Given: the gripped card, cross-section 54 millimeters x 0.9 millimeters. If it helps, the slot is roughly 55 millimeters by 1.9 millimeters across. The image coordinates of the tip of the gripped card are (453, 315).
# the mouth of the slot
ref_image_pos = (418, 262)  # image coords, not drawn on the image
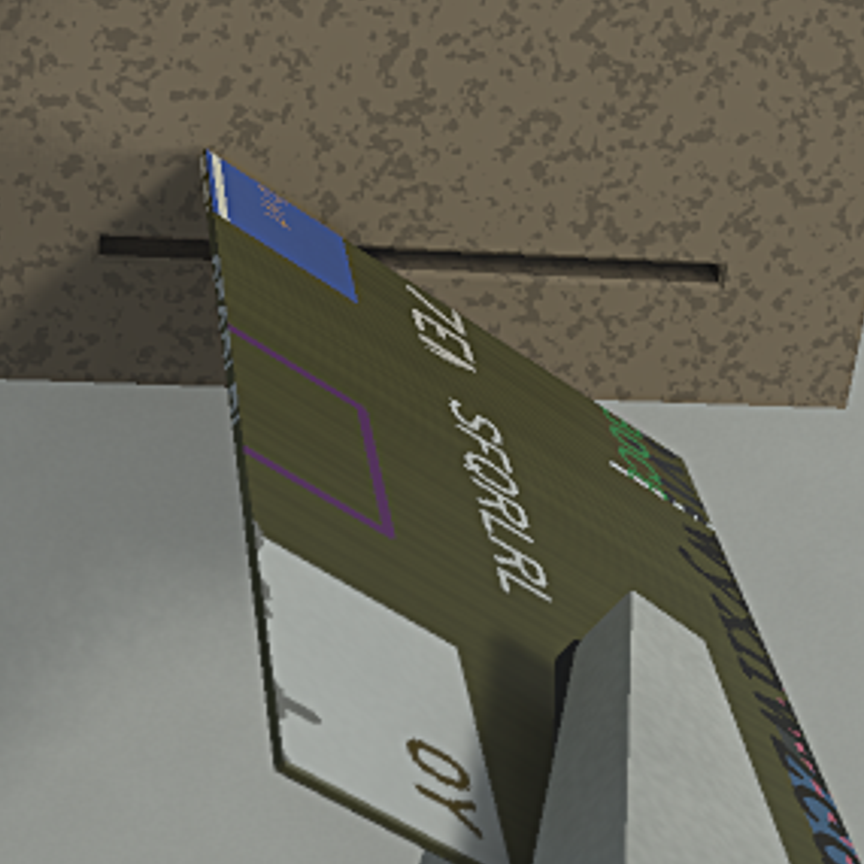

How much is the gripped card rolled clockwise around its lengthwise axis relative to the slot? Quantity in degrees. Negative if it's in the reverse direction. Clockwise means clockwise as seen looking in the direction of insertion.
32
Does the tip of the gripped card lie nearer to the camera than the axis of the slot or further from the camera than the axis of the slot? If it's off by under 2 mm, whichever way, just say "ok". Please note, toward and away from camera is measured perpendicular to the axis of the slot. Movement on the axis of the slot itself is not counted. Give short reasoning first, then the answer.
Tip at (453, 315), slot at (418, 262)
Gap along the axis ≈ 0.4 mm
Pushed straight in, it lands at (453, 313)
Its miss has a component of 58.8 px further from the camera
Scale that way ≈ 10.21 px/mm
Offset = 58.8 / 10.21 = 5.8 mm
Final answer: further
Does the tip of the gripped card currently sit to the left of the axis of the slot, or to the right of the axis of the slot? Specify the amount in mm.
1.7 mm right
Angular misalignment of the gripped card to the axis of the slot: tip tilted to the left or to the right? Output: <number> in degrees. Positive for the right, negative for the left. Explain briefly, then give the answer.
Tip at (453, 315)
50 mm back along its center line: (549, 625)
If it were straight, that would be at (547, 620)
The difference has a component of 0.1 px to the right
At about 14.06 px/mm, that's 0.1 / 14.06 = 0.0 mm
Its back end leans asin(0.0 / 50) = 0° that way
Final answer: 0
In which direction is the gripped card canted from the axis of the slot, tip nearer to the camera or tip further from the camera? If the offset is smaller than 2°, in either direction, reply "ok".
ok
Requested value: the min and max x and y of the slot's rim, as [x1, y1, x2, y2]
[104, 237, 716, 285]
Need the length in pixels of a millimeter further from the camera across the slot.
10.4
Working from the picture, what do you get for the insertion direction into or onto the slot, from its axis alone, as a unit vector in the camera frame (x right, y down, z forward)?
[-0.18, -0.48, 0.86]
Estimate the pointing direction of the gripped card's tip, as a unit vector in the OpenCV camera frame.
[-0.18, -0.49, 0.85]
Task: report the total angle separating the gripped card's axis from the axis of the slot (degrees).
1
